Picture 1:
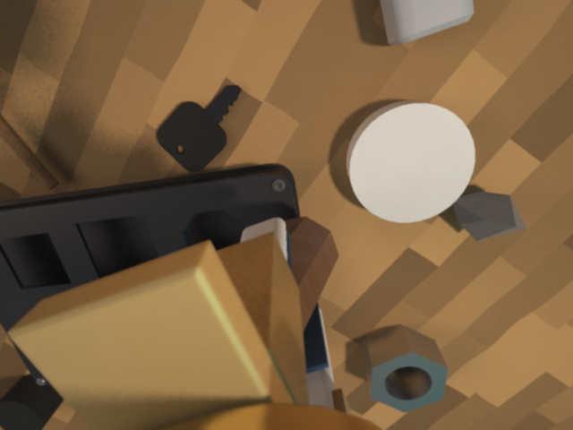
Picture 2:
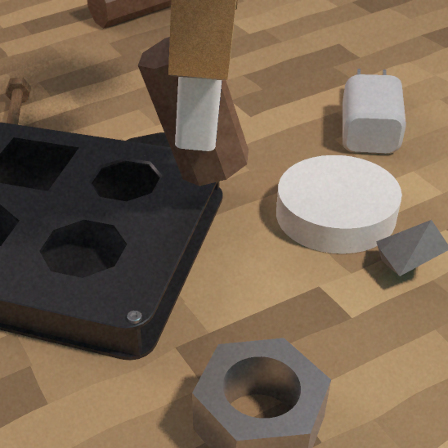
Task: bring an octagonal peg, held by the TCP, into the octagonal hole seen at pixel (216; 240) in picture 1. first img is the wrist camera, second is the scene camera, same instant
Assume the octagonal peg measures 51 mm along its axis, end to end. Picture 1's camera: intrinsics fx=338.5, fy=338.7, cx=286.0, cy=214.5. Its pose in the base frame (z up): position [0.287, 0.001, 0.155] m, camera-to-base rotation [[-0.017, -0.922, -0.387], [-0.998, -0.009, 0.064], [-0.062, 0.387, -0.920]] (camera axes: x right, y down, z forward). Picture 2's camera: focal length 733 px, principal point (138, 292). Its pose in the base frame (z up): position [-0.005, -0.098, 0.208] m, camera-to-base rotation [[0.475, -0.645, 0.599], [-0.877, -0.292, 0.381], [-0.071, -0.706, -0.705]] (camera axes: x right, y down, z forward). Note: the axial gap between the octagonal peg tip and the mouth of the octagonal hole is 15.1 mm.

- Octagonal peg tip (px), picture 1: (304, 248)
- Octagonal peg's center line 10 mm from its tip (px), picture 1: (295, 260)
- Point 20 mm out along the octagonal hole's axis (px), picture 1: (204, 263)
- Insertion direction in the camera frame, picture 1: [0.06, -0.39, 0.92]
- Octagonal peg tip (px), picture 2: (215, 164)
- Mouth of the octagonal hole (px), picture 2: (125, 178)
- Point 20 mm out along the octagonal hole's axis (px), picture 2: (121, 139)
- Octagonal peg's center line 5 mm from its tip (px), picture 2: (212, 154)
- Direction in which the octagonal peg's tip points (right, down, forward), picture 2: [0.36, 0.73, 0.58]
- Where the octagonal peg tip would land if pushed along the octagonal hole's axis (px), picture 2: (215, 194)
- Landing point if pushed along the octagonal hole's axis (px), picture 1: (304, 231)
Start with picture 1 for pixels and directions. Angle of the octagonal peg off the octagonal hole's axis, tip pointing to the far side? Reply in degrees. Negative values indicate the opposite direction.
-8
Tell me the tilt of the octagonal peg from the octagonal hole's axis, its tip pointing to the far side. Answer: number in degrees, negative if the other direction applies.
-8
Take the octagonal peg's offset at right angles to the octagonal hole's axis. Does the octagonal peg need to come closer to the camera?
No.
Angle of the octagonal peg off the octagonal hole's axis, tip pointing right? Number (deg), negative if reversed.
16
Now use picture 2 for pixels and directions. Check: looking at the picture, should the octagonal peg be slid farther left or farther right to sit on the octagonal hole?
Farther left
